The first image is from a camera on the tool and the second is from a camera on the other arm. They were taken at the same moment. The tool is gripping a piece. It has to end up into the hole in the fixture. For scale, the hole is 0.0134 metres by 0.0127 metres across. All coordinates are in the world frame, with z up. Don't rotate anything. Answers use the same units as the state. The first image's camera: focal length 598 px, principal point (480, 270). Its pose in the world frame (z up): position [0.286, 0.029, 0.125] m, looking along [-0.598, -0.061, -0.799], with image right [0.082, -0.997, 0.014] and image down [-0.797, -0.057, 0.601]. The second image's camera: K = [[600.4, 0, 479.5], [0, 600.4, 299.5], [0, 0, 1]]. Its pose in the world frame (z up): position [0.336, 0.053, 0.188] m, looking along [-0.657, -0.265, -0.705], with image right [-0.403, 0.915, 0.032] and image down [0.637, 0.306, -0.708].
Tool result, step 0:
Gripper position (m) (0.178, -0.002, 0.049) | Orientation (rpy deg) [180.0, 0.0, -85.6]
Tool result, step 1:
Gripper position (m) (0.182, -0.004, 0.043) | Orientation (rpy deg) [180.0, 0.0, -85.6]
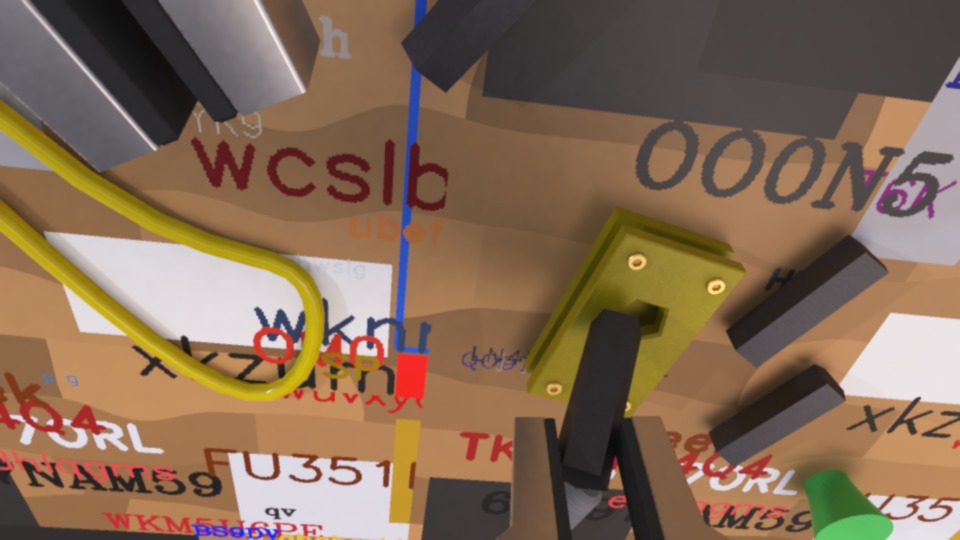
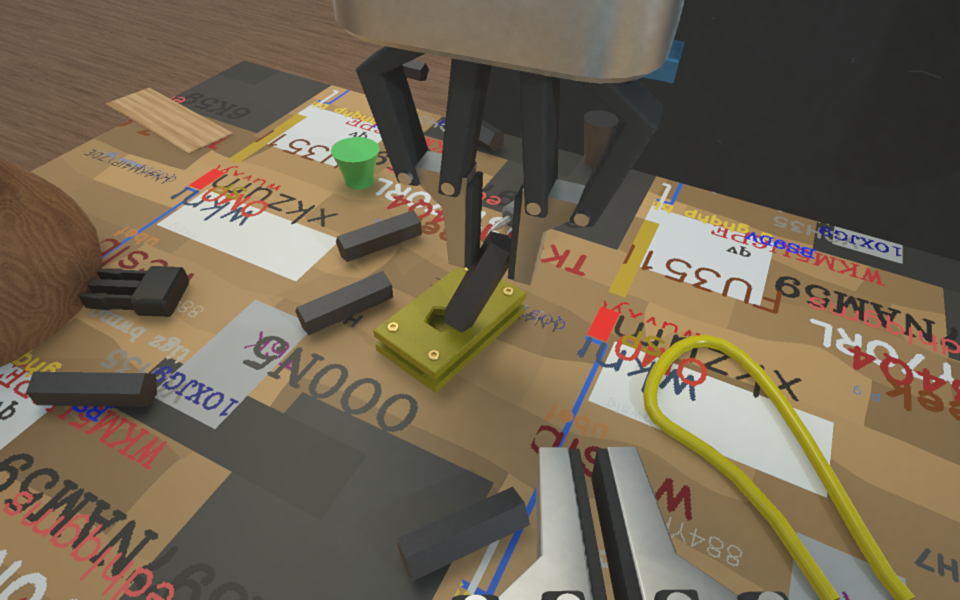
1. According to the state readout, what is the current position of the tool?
(0.182, -0.004, 0.043)
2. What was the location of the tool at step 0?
(0.178, -0.002, 0.049)
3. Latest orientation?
[180.0, 0.0, -85.6]
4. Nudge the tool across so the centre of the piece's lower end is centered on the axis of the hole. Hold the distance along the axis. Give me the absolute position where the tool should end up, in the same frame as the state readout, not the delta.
(0.180, -0.011, 0.043)
